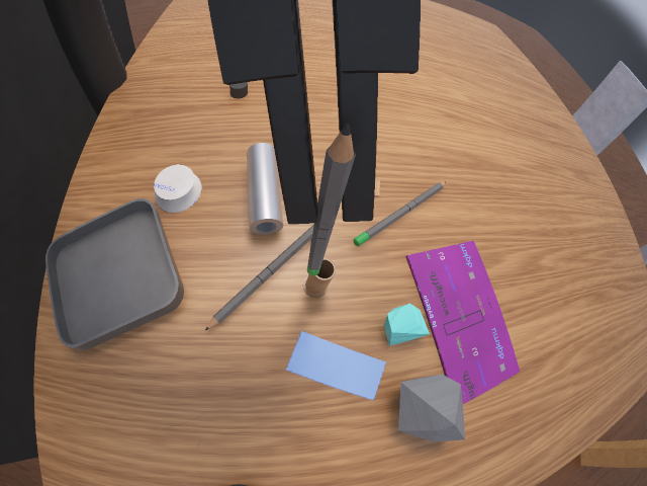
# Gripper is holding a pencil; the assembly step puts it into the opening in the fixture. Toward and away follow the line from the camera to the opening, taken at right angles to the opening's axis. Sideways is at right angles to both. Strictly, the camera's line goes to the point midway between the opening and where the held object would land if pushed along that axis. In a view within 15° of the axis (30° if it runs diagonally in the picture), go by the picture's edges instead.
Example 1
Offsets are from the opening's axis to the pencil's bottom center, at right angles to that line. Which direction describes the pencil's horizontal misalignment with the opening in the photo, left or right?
Left
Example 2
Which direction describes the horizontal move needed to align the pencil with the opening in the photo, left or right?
Right
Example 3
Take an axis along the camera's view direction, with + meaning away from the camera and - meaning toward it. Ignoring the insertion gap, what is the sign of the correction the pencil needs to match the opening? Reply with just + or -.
+
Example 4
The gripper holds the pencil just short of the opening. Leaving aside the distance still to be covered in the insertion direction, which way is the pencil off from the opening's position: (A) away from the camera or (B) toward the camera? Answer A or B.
B
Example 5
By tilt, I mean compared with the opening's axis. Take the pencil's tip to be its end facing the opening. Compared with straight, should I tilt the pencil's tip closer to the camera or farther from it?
Closer to the camera.
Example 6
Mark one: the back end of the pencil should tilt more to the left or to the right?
right
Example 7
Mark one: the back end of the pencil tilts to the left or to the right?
left
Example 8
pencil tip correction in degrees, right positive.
-2
